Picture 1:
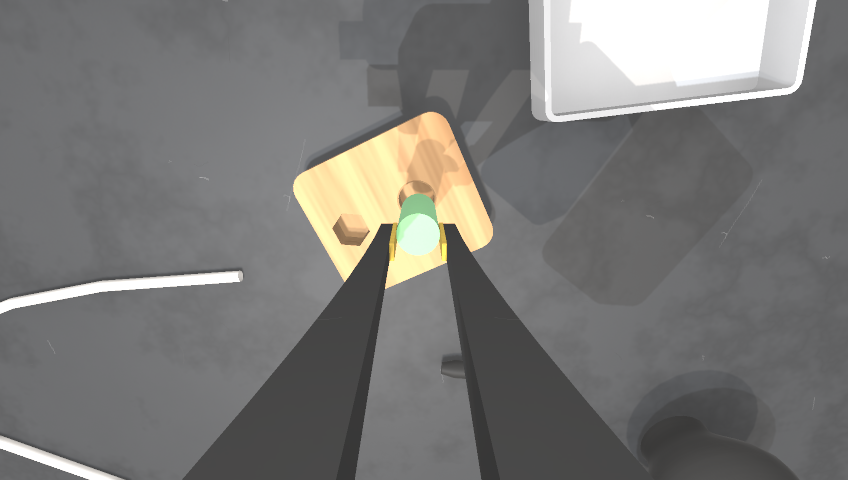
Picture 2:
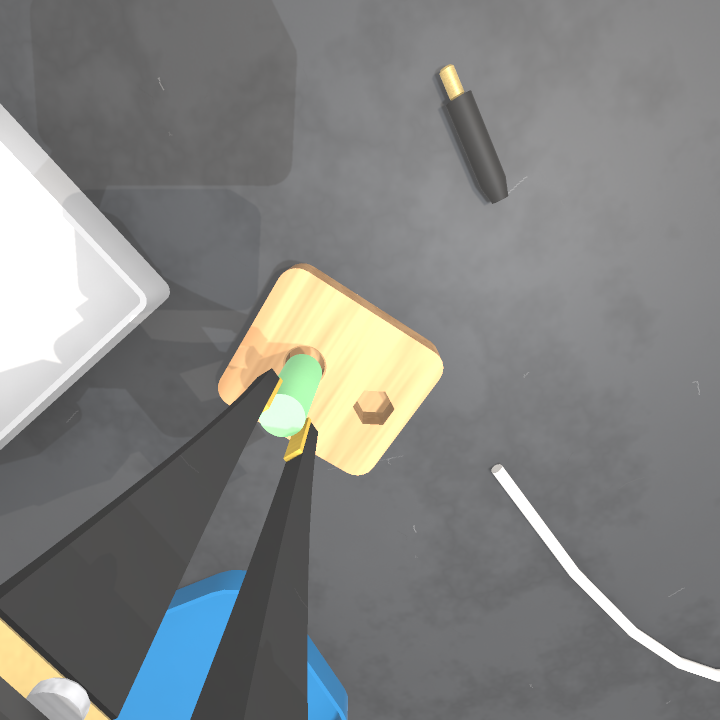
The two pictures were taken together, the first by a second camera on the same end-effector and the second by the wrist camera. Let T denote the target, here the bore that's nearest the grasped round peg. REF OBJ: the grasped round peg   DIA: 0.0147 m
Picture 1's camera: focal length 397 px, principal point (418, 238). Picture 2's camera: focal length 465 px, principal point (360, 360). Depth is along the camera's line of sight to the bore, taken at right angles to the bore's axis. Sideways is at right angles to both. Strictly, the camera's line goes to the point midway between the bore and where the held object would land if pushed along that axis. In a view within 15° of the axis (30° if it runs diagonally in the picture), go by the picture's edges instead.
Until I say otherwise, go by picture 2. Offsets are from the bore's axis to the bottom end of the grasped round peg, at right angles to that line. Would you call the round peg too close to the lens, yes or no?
Yes
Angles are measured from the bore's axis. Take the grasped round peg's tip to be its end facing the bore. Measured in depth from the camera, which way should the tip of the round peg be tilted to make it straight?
Away from the camera
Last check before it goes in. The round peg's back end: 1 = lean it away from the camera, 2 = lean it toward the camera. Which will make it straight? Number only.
2
